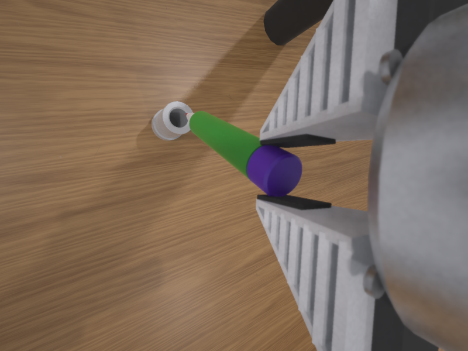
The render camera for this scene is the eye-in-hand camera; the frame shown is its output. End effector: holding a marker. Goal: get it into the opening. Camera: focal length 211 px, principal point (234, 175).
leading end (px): (186, 114)
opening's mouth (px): (179, 117)
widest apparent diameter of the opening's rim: 20 px
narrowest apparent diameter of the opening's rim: 18 px
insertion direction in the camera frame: [-0.50, -0.05, 0.86]
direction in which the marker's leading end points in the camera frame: [-0.45, -0.41, 0.80]

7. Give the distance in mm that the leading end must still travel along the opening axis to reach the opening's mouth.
Can't tell exactly at this size: about 9 to 33 mm. A closer look would help.
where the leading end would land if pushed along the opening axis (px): (177, 119)
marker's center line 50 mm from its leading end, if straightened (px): (208, 99)
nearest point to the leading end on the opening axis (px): (188, 111)

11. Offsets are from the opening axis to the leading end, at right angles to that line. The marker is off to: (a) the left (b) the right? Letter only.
a

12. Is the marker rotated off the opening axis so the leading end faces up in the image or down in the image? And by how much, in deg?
up, 21 degrees
